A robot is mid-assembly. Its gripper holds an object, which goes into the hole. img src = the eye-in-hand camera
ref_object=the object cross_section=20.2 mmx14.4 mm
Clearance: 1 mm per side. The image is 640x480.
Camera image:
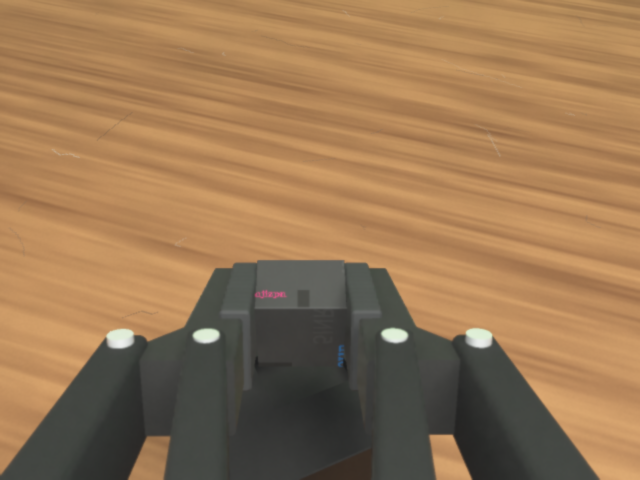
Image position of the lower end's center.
[300, 342]
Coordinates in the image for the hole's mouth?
[302, 368]
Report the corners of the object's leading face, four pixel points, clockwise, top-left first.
[261, 319], [340, 319], [342, 366], [258, 367]
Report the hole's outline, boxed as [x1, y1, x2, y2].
[250, 330, 355, 409]
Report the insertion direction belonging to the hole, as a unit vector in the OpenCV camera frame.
[-0.01, 0.71, 0.71]
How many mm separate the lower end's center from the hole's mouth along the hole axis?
10.0 mm
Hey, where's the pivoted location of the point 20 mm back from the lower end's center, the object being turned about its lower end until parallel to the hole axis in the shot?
[300, 289]
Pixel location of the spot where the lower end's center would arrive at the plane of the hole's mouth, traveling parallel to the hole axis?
[300, 365]
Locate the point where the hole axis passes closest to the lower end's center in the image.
[302, 344]
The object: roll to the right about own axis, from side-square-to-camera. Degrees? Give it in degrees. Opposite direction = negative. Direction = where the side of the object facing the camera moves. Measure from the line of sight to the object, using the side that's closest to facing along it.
0
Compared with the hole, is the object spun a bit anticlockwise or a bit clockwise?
clockwise
